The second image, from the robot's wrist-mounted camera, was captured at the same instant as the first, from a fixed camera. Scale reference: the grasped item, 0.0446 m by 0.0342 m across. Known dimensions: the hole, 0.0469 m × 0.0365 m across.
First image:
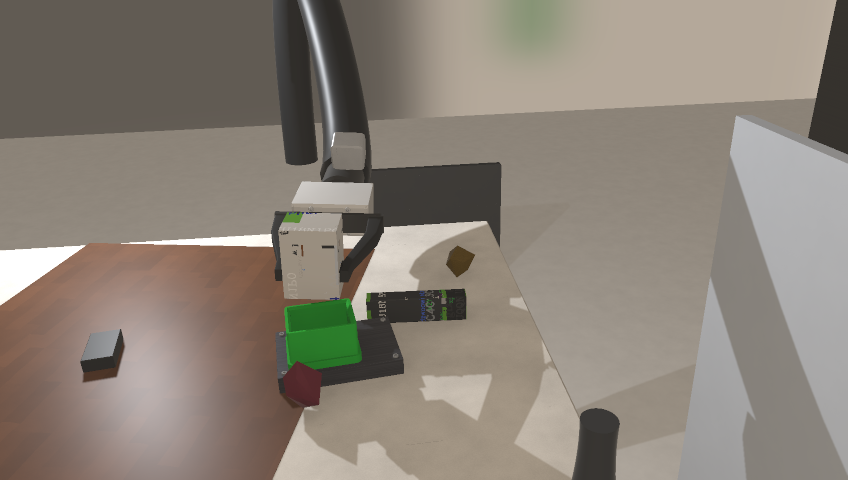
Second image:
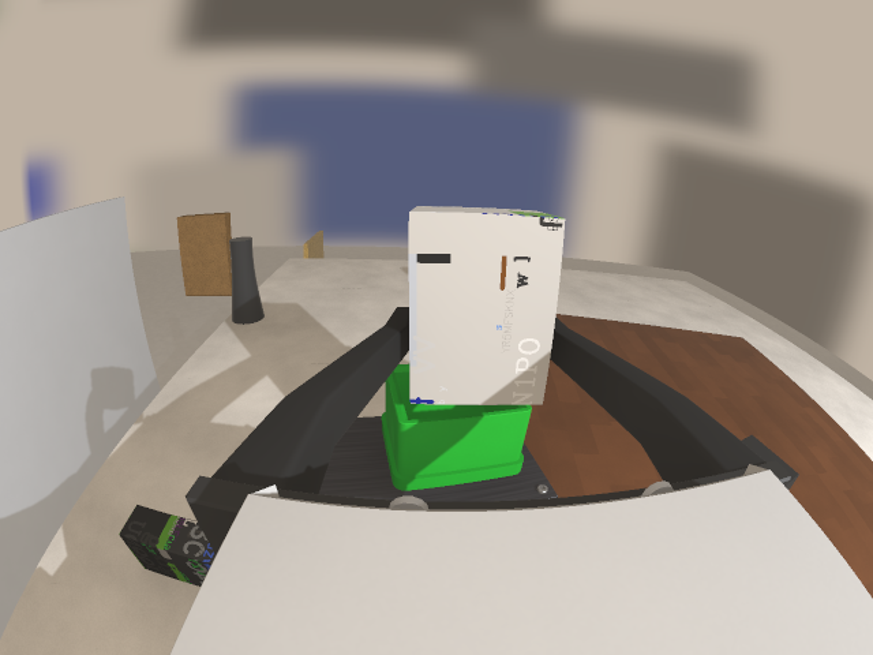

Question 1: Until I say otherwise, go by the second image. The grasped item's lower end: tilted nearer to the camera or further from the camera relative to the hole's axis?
Nearer

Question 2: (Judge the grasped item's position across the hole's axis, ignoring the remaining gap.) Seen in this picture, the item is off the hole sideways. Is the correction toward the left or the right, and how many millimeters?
Toward the left, 7.1 mm

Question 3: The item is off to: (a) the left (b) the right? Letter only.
b

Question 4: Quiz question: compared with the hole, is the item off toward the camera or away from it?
Toward it

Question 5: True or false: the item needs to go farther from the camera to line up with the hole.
True

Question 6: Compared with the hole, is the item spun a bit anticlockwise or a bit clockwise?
clockwise

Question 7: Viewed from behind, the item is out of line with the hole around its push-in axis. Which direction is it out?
Clockwise

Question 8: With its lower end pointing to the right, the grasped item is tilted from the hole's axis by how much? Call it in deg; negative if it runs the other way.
3

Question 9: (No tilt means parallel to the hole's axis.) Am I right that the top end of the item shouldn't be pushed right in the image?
No
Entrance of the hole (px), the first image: [319, 315]
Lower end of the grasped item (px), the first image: [315, 288]
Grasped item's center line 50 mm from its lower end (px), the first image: [311, 234]
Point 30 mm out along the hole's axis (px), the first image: [316, 282]
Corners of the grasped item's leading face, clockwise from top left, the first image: [292, 277], [344, 278], [339, 300], [284, 298]
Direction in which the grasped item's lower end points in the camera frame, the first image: [-0.02, 0.89, 0.45]
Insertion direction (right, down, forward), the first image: [0.03, 0.92, 0.40]
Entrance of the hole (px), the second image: [454, 386]
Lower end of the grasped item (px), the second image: [473, 380]
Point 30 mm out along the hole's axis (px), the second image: [461, 322]
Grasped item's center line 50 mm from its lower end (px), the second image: [481, 244]
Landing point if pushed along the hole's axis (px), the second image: [469, 412]
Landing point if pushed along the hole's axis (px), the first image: [317, 304]

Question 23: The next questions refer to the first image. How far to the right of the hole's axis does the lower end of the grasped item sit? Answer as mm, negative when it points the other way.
-1.1

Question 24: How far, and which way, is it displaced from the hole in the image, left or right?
1.1 mm left
